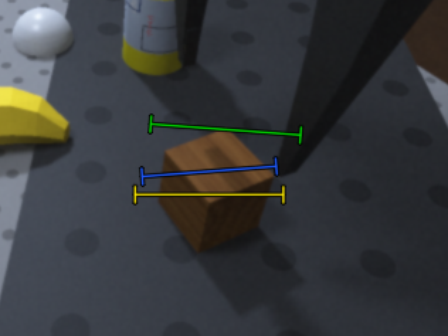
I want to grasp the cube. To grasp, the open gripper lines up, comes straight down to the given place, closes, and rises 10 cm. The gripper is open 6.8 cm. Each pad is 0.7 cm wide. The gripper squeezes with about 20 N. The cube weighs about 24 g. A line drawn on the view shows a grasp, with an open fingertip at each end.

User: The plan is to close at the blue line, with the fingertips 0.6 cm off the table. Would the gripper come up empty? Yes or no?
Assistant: Yes
